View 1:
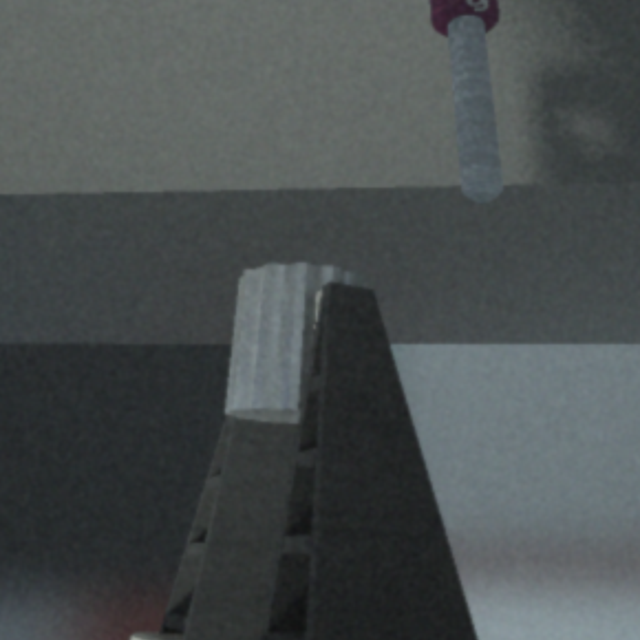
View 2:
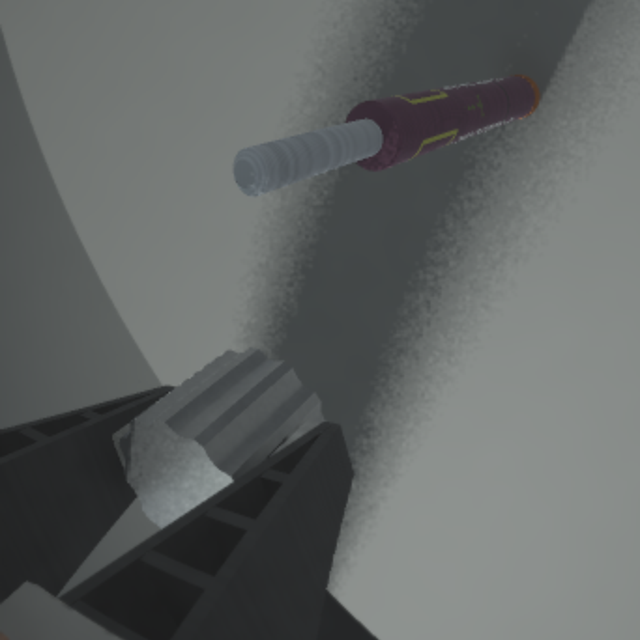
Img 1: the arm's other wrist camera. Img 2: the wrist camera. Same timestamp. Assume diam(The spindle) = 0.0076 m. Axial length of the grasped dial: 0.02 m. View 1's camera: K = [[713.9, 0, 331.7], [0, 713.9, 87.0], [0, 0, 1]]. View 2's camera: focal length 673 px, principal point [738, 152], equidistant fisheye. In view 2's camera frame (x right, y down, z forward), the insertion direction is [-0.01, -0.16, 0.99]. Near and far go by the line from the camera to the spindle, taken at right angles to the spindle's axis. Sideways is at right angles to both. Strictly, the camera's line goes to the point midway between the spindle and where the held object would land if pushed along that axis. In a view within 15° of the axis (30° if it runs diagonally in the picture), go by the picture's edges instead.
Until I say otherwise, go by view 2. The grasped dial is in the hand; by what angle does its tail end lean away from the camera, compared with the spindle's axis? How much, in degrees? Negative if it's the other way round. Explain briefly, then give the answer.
If it were straight, the grasped dial would be seen about 50° from end-on
It's seen about 47° from end-on
Its tail end leans 50 - 47 = 3° closer to the camera, so its leading end points farther from the camera
Answer: -3

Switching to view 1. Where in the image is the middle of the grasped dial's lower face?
[304, 281]

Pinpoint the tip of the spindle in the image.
[483, 197]

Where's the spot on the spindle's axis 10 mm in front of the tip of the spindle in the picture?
[488, 250]

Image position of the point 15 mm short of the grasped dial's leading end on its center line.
[298, 379]

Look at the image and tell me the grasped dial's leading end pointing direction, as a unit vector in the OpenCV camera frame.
[0.04, -0.86, 0.51]

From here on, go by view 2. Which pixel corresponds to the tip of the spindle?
[243, 174]

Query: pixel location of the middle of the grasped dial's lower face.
[268, 418]

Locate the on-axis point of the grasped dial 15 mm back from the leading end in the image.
[209, 476]

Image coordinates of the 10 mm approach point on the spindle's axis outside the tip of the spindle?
[201, 187]

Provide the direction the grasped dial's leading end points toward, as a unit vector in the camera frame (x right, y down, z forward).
[-0.07, -0.15, 0.99]

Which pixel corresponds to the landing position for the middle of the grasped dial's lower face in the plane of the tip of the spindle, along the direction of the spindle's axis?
[330, 364]

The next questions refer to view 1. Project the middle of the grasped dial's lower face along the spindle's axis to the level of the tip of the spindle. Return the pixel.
[308, 185]
